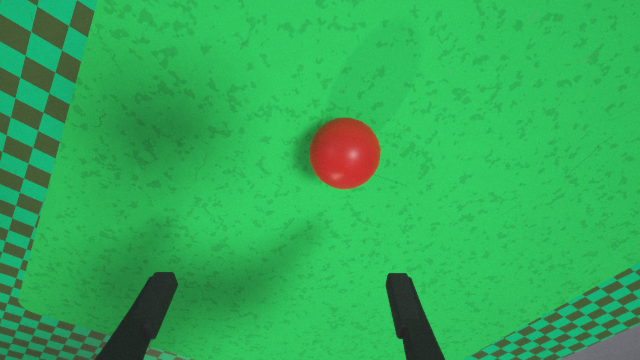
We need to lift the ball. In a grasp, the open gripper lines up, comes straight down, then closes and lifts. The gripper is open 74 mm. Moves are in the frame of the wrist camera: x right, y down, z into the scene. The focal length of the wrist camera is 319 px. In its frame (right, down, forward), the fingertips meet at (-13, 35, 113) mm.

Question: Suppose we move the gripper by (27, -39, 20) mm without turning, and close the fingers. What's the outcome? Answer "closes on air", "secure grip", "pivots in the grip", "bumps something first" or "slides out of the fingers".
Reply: slides out of the fingers
